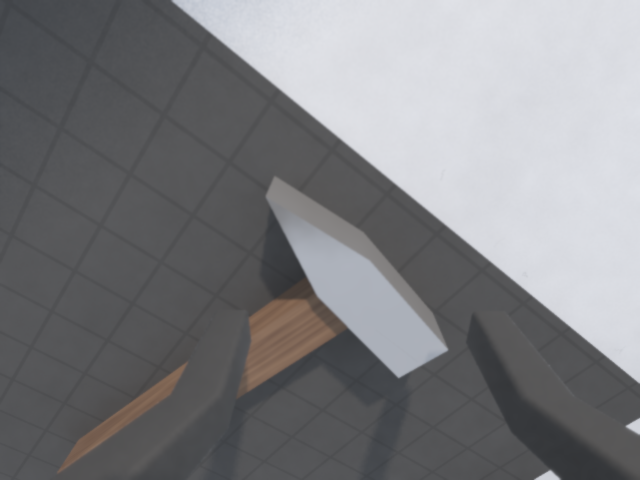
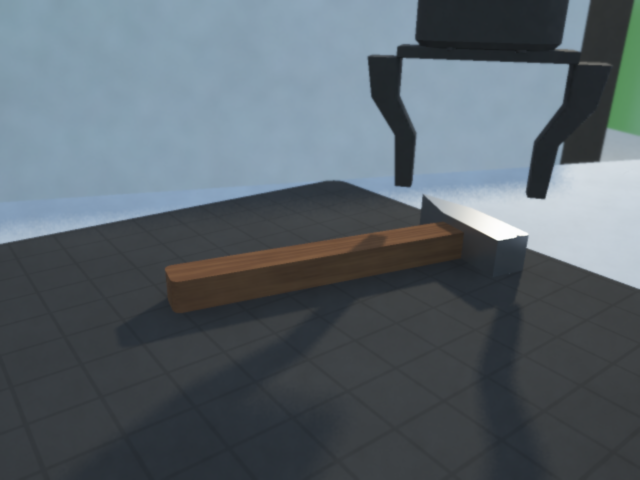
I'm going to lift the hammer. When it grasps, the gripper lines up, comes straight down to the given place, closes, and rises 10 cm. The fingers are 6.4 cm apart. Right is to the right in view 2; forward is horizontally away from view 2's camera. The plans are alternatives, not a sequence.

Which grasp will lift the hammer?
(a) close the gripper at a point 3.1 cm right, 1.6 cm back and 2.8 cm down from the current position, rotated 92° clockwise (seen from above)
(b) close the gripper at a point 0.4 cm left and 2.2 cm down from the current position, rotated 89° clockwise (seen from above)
(b)
